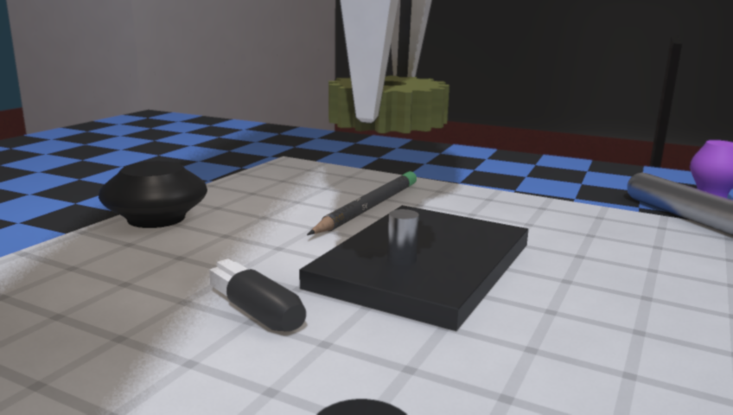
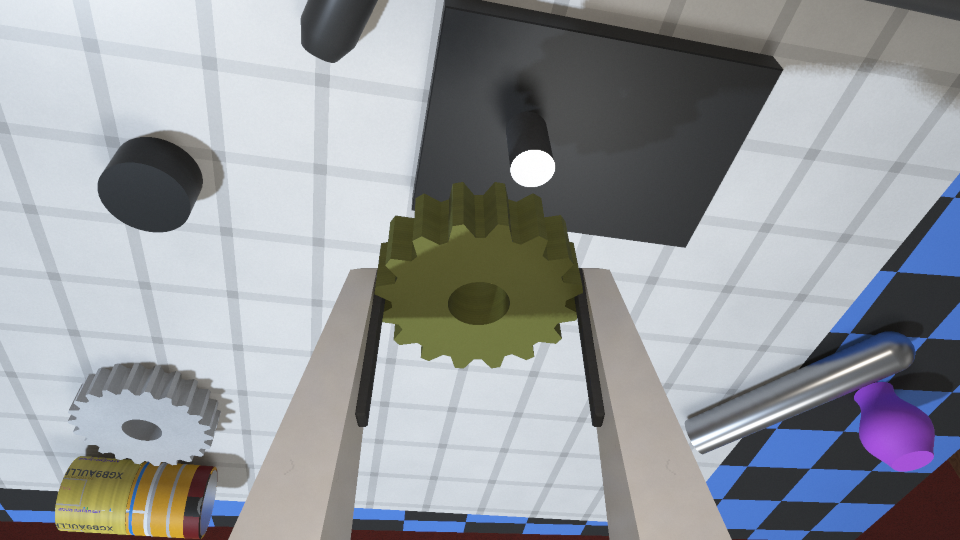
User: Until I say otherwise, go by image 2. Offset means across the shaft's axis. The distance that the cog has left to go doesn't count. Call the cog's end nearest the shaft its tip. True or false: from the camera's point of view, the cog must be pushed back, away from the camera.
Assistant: True

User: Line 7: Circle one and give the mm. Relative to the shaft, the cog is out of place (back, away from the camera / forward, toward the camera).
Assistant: Forward, toward the camera, 5.6 mm

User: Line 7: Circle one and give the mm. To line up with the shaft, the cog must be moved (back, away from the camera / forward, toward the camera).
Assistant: Back, away from the camera, 5.6 mm

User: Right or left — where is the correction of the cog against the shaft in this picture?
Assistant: Right

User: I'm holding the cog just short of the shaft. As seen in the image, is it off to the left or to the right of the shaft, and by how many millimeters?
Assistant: To the left, 15.4 mm

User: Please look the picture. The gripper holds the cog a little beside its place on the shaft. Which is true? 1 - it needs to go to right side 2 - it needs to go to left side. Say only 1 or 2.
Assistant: 1
